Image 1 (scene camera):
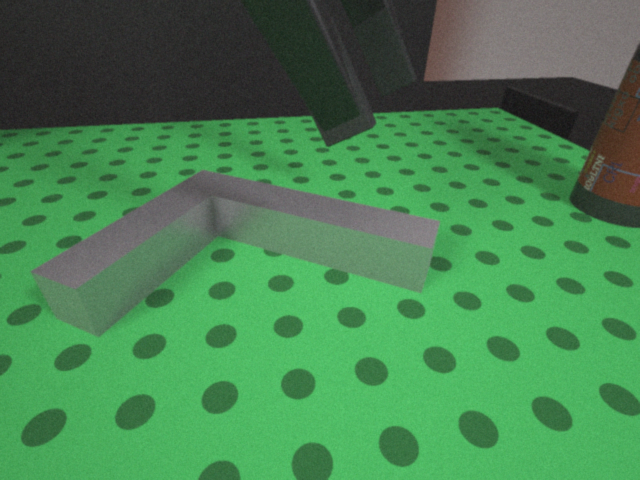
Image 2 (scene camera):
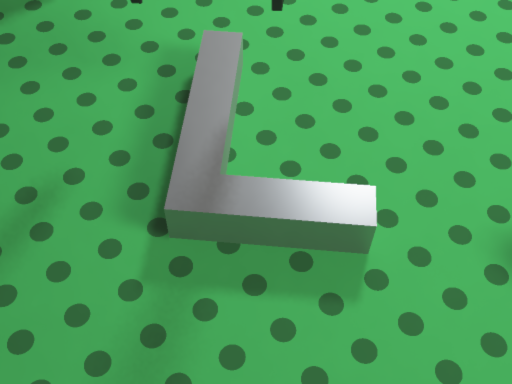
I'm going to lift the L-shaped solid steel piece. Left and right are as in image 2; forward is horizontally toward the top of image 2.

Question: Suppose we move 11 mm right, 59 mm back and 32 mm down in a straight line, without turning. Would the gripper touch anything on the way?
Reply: No.
